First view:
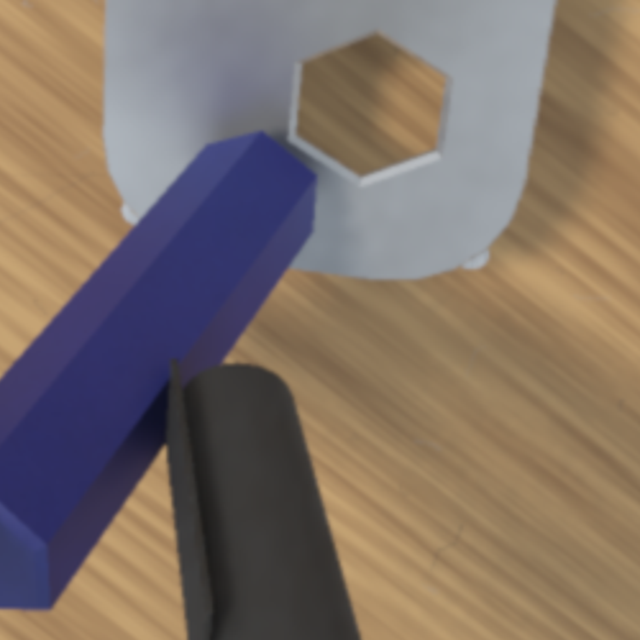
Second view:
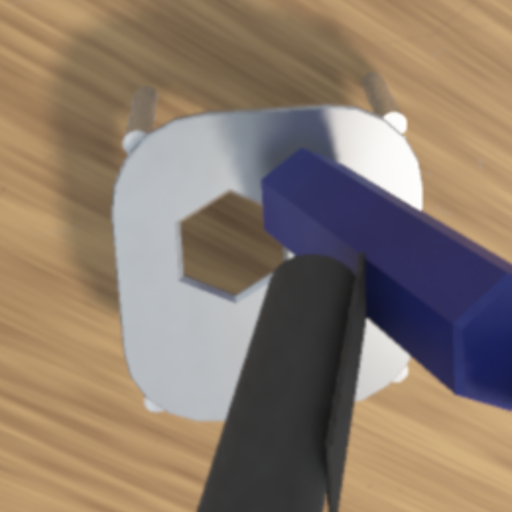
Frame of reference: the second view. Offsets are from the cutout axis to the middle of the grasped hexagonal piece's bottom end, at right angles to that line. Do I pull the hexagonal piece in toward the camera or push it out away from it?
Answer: Push it out away from the camera, 10.3 mm.

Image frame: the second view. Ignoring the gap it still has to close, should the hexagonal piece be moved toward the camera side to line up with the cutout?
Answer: No

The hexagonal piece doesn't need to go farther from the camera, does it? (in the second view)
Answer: Yes, it does.

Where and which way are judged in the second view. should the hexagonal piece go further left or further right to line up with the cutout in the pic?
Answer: further left

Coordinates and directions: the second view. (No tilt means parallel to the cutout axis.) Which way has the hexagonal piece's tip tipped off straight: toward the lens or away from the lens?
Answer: Away from the lens, by 5.0°.

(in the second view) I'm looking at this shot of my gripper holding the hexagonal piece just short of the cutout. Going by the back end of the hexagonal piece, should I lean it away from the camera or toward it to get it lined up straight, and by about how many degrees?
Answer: Away from the camera, 5.0°

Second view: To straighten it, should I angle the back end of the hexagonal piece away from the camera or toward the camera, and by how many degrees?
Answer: Away from the camera, 5.0 degrees

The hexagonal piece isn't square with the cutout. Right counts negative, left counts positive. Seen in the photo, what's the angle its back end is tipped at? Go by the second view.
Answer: -17.3°
